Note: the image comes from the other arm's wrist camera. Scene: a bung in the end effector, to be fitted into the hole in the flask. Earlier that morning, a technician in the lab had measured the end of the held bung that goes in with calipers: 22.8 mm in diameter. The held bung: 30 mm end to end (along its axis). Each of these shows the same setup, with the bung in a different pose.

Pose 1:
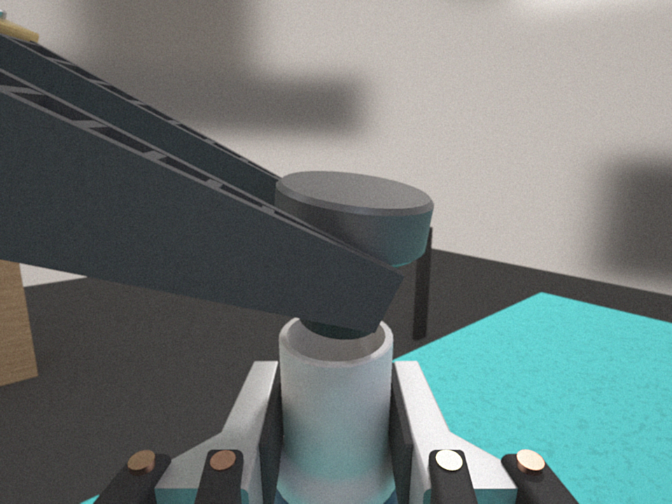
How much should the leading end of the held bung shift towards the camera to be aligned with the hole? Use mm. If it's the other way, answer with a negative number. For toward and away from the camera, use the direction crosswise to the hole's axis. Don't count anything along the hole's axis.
-2.5

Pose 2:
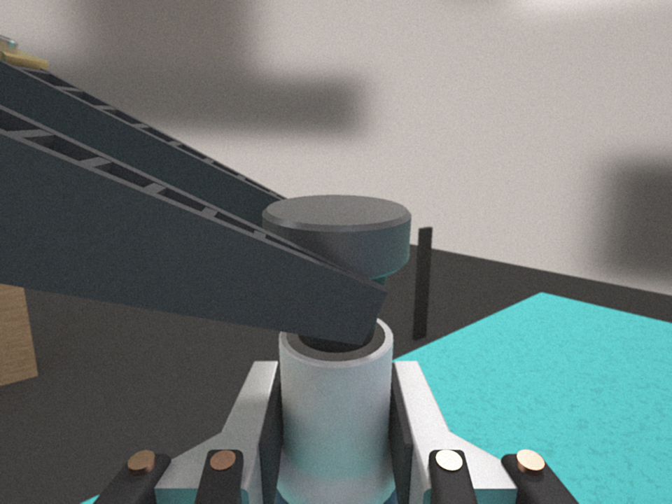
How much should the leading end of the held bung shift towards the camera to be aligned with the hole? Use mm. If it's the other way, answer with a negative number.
+0.1

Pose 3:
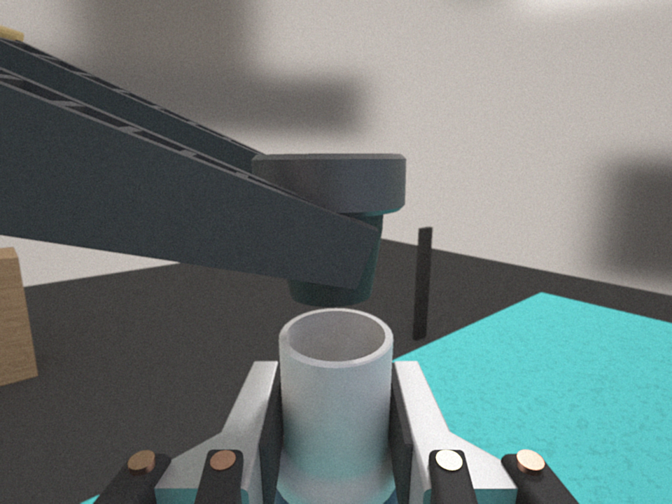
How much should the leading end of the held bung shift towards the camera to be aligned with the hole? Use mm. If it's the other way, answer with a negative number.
-2.2

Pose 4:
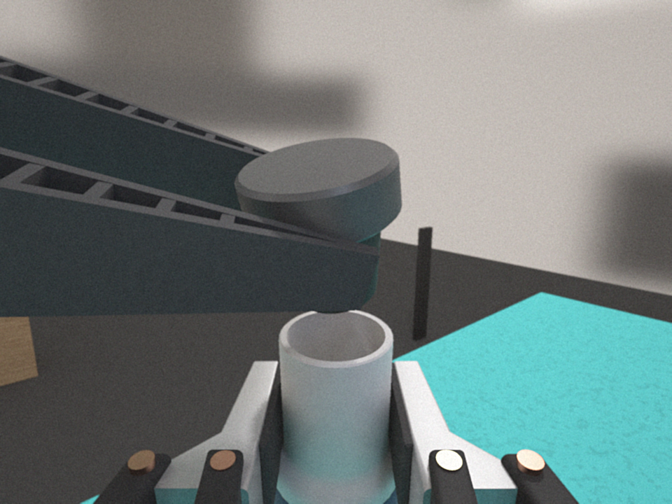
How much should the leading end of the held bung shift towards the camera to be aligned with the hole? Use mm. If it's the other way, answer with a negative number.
+0.2

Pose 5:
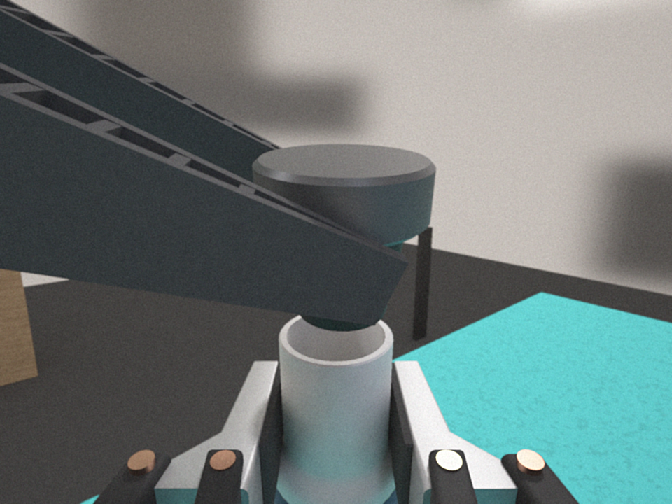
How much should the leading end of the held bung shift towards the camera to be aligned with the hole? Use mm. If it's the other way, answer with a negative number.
-10.3

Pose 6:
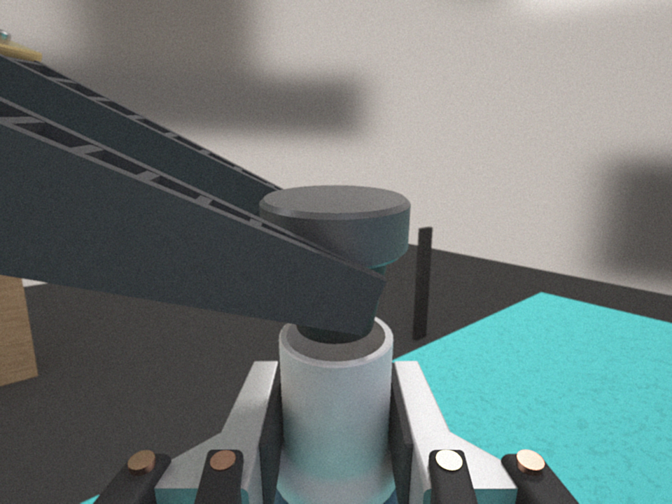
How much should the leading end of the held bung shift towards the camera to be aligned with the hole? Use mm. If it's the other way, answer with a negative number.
-0.2

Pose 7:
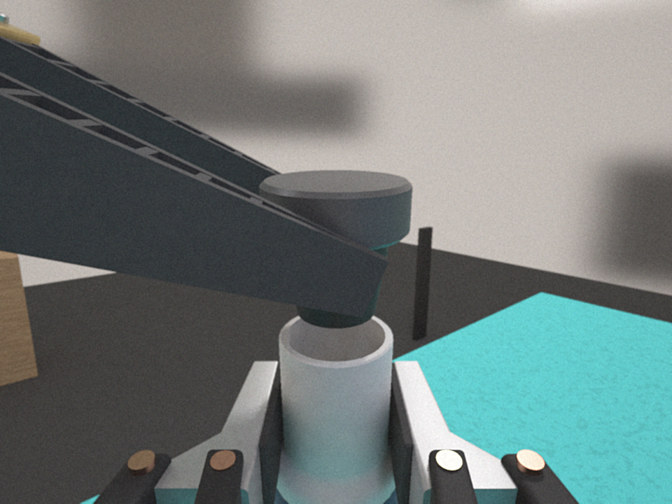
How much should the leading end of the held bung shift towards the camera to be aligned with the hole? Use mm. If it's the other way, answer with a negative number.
0.0

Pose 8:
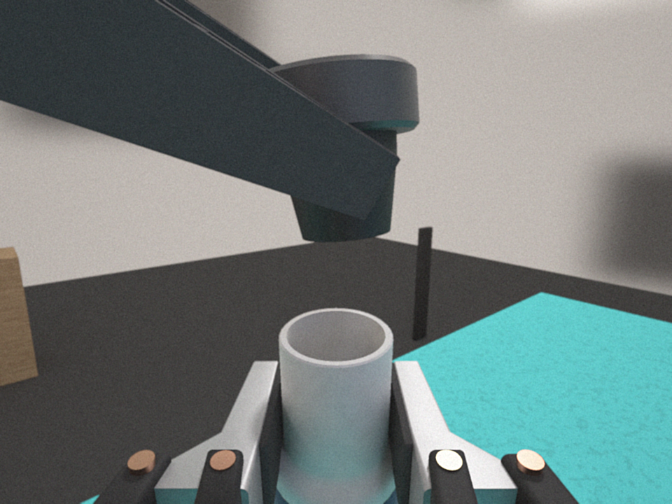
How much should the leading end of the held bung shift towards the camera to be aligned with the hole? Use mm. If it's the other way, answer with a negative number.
-5.5
